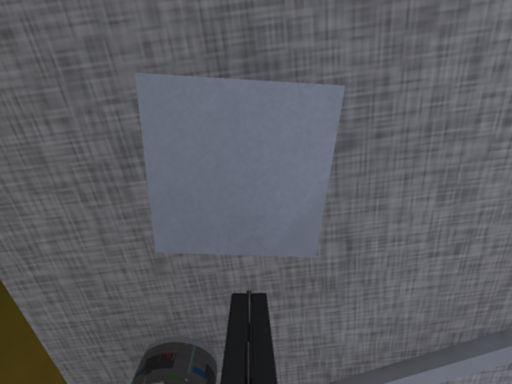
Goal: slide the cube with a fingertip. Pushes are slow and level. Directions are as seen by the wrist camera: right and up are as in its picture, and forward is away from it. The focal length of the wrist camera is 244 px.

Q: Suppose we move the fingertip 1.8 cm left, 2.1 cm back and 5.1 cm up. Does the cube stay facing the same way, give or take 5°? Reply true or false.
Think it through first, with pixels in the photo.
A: The push goes from (249, 303) to (201, 195).
In the photo, it goes mostly up.
The center of mass is at (241, 157). Projected to the push's height, it's at (239, 174).
The push's line passes left of the center of mass.
Pushing up, left of the center of mass, turns it clockwise.
Answer: false
